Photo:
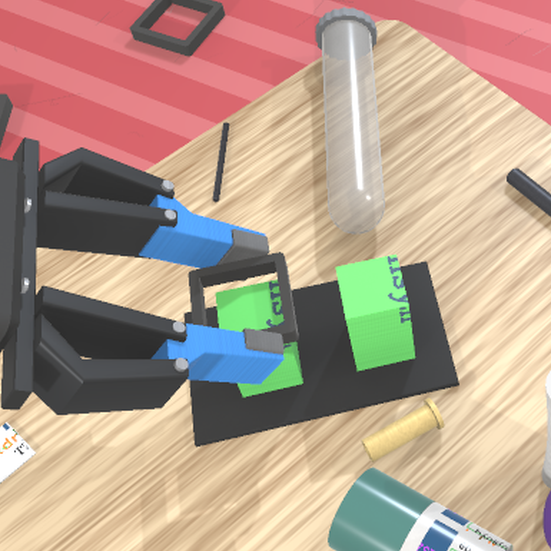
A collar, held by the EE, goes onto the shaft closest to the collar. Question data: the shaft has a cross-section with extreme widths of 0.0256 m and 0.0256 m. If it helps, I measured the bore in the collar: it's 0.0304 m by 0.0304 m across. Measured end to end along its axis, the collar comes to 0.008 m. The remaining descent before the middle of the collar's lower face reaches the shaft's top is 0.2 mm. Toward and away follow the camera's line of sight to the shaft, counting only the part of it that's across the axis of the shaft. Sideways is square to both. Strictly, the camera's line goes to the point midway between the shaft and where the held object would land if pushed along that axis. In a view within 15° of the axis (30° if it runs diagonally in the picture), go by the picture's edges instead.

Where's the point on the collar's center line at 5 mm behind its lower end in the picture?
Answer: x=242, y=304
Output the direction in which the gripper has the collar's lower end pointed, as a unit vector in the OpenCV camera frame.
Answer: [0.00, 0.62, 0.79]
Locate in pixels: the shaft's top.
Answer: x=250, y=312
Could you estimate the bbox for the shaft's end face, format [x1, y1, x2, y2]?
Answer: [215, 279, 286, 346]
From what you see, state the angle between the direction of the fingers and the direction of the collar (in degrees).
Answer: 51°
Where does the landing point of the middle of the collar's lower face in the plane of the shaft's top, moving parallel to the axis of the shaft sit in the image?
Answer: x=245, y=311
